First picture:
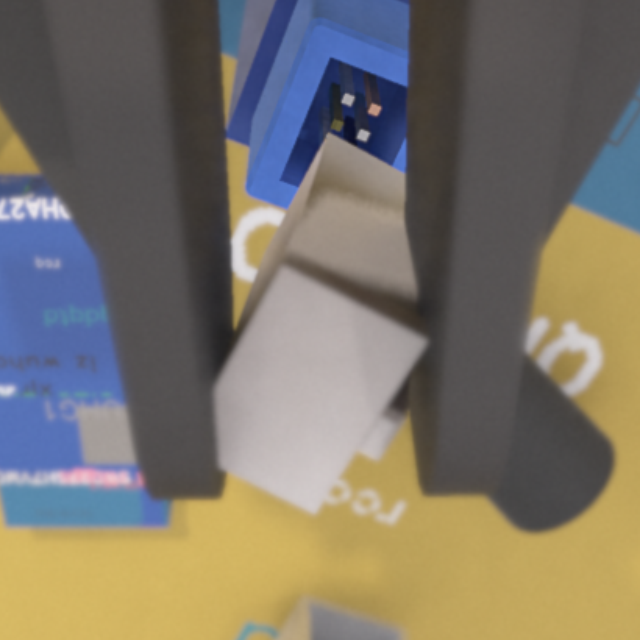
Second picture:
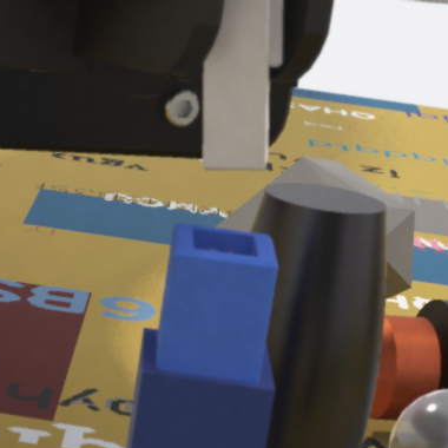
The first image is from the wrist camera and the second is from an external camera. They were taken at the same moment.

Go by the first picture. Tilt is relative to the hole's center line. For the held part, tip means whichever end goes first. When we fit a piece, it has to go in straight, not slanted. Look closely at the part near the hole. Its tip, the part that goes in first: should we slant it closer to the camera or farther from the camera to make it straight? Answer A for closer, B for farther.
A

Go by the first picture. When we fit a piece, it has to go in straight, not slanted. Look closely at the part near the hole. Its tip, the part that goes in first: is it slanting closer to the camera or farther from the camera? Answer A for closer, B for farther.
B

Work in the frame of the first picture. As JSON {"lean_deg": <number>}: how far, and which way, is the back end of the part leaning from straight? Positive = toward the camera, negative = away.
{"lean_deg": 6}

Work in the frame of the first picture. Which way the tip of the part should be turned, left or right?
It should be turned to the left.

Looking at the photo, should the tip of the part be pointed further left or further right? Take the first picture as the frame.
It should be pointed further left.

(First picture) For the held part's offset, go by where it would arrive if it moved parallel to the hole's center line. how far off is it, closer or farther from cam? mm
farther, 2 mm

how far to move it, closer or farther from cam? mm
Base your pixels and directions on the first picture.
closer, 2 mm

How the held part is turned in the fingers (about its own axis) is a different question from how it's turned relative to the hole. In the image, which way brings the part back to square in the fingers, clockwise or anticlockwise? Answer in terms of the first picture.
anticlockwise

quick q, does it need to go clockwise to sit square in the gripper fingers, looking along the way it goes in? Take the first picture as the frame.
no

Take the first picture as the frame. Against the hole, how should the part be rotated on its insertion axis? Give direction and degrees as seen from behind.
Anticlockwise 5°

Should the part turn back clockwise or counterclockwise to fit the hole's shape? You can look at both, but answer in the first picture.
counterclockwise

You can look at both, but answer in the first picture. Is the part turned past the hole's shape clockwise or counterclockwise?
clockwise

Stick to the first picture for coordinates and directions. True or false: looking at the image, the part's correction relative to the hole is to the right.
True
